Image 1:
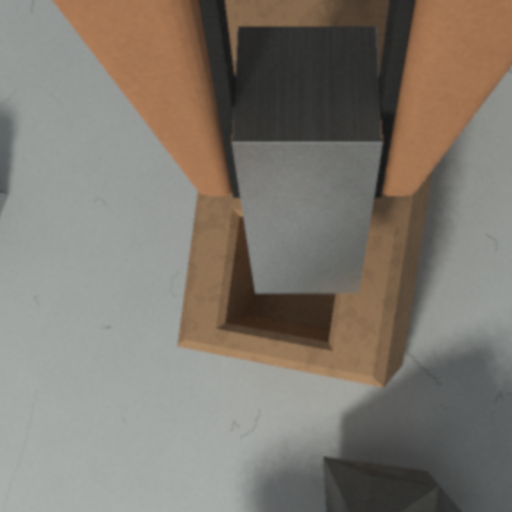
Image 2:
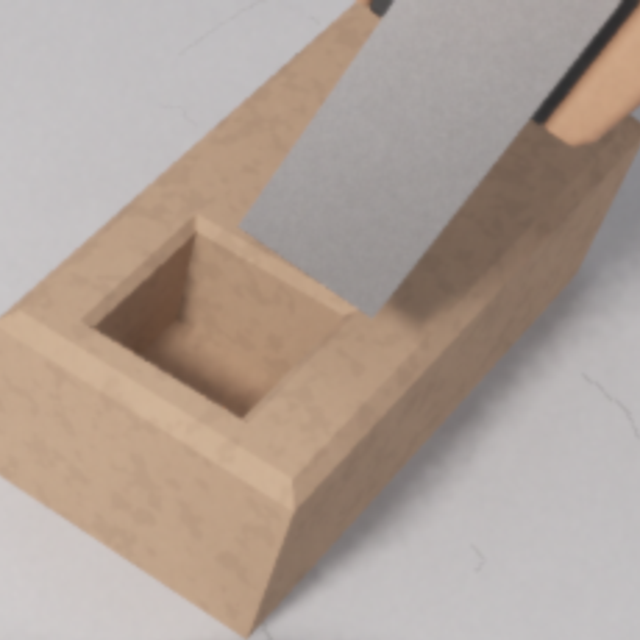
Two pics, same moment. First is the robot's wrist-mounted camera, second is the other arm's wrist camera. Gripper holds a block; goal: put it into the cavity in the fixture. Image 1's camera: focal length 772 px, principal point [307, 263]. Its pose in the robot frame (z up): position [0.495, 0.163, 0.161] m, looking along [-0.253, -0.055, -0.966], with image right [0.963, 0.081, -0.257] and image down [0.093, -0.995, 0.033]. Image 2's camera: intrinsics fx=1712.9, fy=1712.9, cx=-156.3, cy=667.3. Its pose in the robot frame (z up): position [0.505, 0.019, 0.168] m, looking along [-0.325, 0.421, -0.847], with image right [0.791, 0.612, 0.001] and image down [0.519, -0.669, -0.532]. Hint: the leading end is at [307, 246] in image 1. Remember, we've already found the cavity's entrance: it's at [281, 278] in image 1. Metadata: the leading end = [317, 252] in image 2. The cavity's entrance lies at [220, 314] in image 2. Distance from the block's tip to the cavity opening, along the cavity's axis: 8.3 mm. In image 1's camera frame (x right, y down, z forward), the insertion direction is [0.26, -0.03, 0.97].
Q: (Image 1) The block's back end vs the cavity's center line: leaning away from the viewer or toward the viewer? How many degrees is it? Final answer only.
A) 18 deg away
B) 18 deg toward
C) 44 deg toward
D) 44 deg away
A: B

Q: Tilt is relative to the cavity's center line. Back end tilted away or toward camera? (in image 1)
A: toward

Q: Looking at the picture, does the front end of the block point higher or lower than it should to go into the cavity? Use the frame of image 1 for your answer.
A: lower

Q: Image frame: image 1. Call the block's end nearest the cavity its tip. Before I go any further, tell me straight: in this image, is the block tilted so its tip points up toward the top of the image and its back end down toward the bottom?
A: No

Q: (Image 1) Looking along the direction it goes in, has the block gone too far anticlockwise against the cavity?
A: Yes

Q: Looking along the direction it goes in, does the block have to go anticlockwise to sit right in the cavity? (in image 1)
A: No

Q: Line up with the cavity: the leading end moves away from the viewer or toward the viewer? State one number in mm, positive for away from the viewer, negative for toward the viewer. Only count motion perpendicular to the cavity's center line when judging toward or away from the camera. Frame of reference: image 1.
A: 8

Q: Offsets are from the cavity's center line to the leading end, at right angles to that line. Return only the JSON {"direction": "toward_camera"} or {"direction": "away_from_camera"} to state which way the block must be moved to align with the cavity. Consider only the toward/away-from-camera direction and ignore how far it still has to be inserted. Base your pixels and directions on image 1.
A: {"direction": "away_from_camera"}
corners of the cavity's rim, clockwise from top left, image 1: [237, 215], [343, 231], [327, 343], [222, 323]
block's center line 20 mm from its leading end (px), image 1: [307, 186]
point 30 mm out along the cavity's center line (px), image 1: [221, 289]
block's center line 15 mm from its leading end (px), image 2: [405, 133]
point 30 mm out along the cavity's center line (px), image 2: [278, 96]
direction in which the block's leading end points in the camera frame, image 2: [-0.44, 0.67, 0.59]
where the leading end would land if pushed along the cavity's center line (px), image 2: [300, 306]
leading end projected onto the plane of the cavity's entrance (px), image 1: [319, 246]

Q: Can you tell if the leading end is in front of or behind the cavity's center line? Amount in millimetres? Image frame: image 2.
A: 4 mm behind
